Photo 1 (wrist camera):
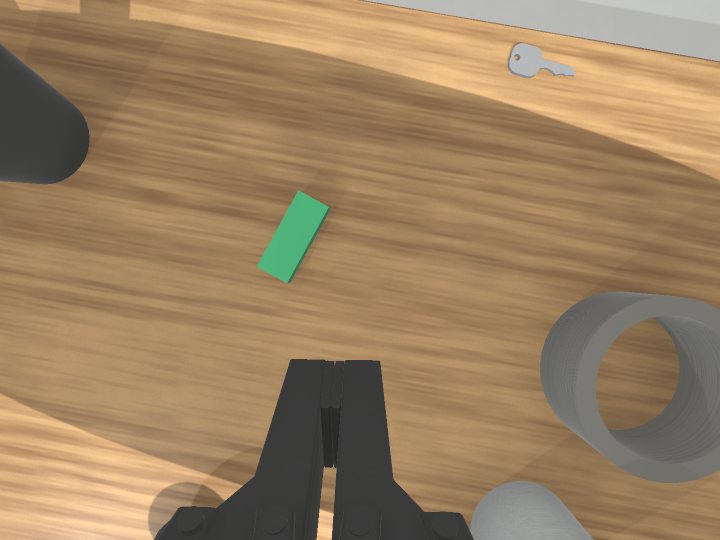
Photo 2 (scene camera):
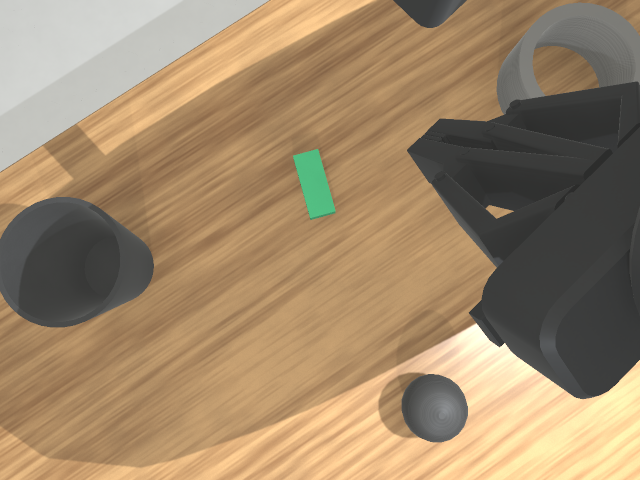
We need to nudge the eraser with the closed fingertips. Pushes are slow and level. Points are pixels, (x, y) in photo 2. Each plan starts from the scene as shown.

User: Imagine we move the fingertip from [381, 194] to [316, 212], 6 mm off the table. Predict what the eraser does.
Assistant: It slides, and turns clockwise by about 45° (seen from above).

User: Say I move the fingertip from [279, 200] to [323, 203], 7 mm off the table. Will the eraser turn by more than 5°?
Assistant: Yes.

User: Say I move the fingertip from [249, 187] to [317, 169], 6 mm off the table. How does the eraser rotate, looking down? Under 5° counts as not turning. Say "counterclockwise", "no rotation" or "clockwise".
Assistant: clockwise
